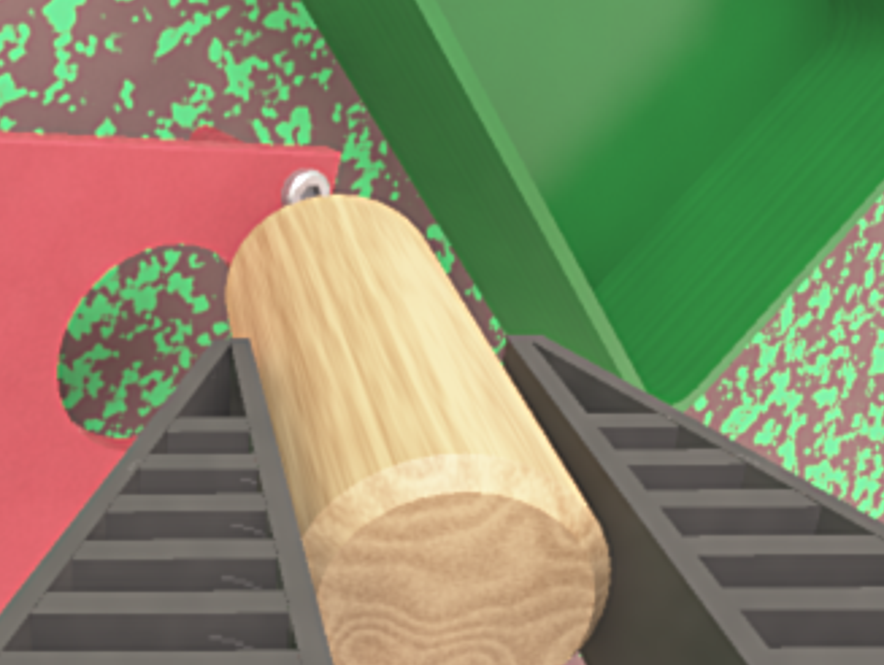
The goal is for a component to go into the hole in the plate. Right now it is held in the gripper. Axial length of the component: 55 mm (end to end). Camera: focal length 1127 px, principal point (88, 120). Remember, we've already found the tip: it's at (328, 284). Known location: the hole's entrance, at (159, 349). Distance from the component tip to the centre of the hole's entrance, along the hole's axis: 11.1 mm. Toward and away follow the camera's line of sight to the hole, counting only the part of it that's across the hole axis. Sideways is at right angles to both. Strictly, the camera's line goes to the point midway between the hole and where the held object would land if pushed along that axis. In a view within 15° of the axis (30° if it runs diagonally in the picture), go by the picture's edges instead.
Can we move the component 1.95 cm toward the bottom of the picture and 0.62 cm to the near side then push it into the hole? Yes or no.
No. Swing the component's tail end 19° toward the top of the picture and 18° to the far side, pivoting on its tip. Then make that move, and guide it straight in.
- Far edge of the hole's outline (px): (229, 397)
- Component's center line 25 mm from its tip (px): (372, 396)
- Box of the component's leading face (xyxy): [240, 203, 415, 360]
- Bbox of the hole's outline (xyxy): [57, 244, 254, 451]
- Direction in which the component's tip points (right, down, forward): [0.02, -0.33, 0.94]
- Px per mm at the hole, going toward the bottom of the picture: 7.8
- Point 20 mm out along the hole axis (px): (244, 425)
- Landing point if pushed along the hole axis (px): (277, 252)
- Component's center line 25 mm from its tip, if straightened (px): (472, 374)
